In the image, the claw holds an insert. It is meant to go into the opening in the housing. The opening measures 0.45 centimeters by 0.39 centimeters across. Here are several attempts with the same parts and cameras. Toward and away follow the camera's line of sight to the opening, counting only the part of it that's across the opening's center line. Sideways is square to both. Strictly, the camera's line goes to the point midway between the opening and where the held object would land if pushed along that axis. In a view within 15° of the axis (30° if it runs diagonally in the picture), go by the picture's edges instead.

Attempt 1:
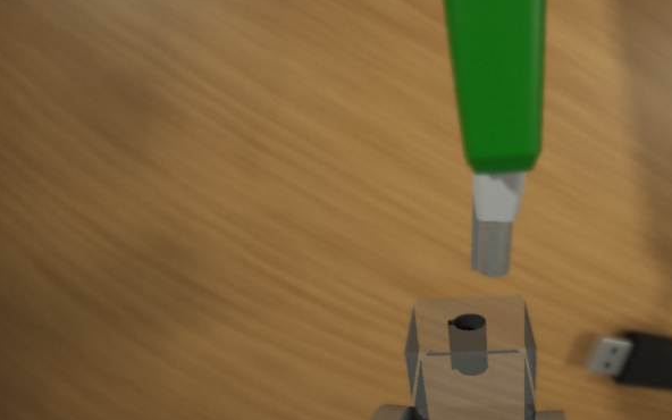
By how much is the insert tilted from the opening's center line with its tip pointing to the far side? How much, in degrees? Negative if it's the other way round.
+4.6
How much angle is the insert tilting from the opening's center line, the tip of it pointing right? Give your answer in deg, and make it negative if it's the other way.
-3.5
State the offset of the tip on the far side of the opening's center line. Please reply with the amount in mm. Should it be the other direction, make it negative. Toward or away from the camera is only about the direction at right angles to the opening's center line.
-1
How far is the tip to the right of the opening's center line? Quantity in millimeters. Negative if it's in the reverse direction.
+3
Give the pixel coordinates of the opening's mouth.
(469, 321)
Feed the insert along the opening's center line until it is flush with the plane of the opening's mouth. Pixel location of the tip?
(494, 327)

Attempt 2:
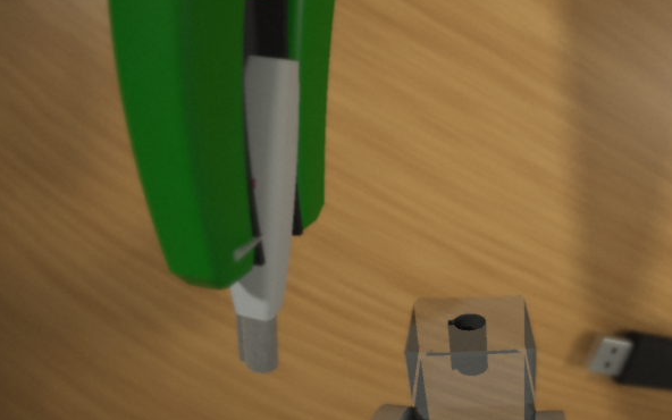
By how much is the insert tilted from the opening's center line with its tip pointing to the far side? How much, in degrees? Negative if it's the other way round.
-0.7
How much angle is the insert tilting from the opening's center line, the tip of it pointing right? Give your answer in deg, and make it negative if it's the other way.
-10.6
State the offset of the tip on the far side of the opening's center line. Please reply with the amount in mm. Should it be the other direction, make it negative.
-4
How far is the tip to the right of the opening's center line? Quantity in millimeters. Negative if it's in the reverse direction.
-24
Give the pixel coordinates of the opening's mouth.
(469, 321)
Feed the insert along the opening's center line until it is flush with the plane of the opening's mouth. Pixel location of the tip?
(263, 368)

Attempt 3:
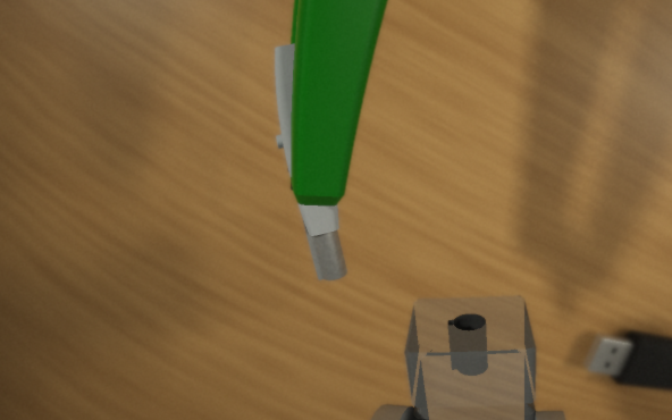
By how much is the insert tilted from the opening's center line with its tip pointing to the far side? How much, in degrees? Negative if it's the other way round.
-2.5
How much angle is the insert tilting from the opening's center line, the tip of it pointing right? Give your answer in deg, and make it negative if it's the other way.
+6.4
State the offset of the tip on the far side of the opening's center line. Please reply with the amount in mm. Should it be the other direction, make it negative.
+12
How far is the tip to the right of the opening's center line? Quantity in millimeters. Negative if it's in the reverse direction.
-16
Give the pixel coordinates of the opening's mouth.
(469, 321)
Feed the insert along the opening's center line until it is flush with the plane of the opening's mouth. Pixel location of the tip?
(337, 288)

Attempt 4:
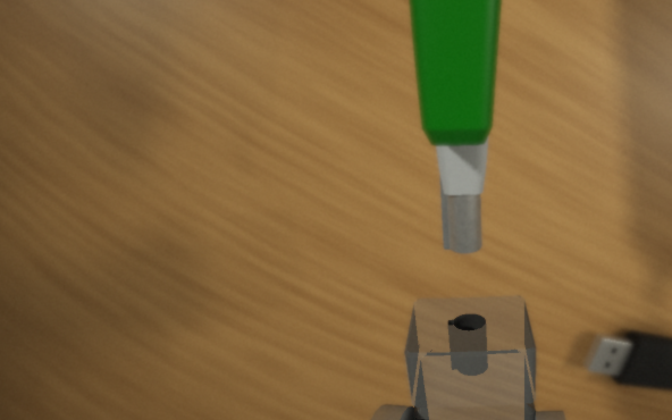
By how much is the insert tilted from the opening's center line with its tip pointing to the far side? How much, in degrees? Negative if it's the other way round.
0.0
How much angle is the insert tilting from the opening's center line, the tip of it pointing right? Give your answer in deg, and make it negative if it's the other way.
0.0
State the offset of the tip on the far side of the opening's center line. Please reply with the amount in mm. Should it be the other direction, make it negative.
0
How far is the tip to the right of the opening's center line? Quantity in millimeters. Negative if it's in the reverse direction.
0
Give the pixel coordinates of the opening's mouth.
(469, 321)
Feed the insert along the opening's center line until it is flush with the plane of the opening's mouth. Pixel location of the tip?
(469, 321)

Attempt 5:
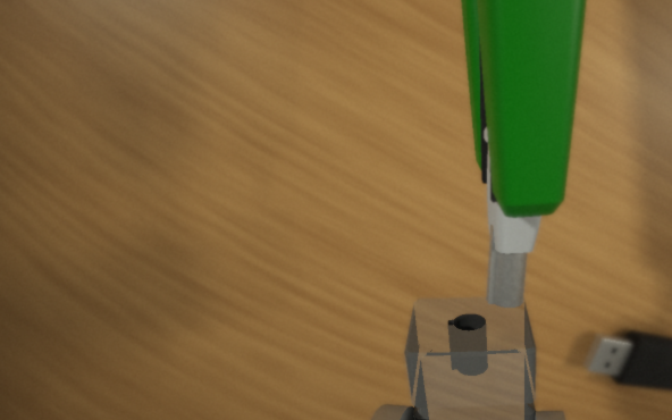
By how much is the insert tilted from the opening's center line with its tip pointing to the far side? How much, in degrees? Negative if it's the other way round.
-4.6
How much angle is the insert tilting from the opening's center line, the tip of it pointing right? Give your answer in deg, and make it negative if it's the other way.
-4.9
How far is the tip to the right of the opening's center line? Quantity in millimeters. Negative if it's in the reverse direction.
+4
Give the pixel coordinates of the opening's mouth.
(469, 321)
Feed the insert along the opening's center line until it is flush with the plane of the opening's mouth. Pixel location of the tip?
(507, 322)

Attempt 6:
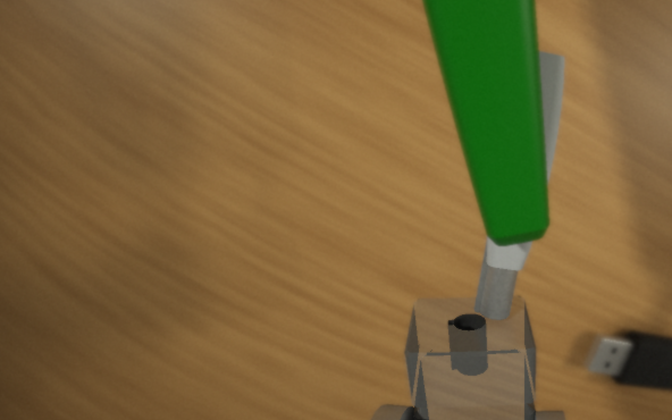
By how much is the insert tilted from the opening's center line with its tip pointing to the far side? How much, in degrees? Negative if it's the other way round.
-3.5
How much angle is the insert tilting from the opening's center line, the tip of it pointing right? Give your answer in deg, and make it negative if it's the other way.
-11.4
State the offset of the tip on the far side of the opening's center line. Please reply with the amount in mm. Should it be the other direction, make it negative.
+1
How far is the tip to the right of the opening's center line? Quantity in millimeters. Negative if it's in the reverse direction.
+3
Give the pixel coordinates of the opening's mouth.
(469, 321)
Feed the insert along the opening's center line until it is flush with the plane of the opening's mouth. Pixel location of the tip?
(494, 316)

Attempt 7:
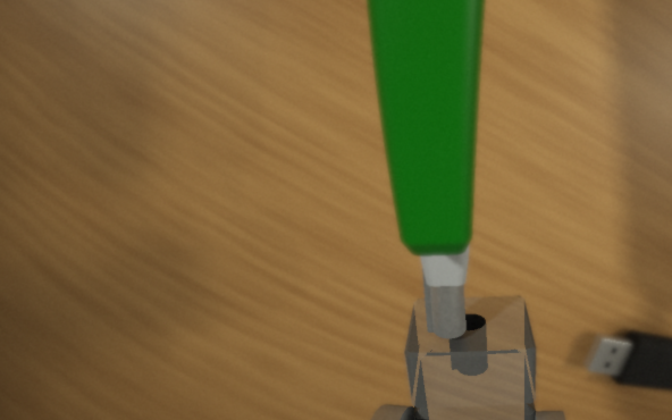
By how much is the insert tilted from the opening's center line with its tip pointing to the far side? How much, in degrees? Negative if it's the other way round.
-0.2
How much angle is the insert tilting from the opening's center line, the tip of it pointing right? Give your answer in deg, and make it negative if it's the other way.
-0.5
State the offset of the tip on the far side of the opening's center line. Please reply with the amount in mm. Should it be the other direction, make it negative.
-3
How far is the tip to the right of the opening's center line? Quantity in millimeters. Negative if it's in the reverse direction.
-2
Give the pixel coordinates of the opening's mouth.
(469, 321)
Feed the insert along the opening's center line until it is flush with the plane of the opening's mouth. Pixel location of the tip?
(450, 336)

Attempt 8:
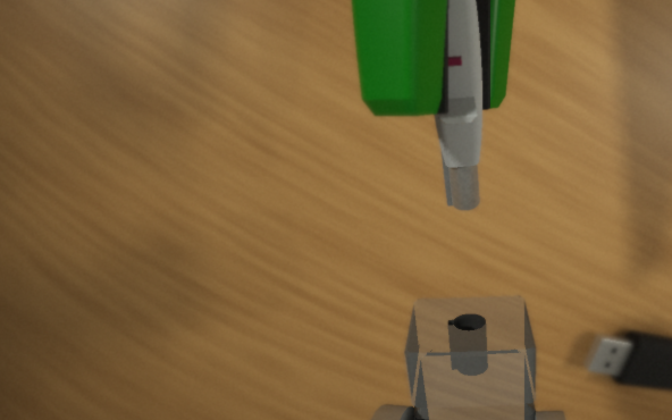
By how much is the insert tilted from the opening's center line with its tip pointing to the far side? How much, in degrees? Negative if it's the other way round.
+17.6
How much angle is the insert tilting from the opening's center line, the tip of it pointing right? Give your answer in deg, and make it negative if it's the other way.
+2.9
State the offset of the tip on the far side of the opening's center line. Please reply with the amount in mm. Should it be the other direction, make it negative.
+10
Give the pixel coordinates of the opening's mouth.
(469, 321)
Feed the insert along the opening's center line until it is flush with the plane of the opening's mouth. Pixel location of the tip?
(469, 283)
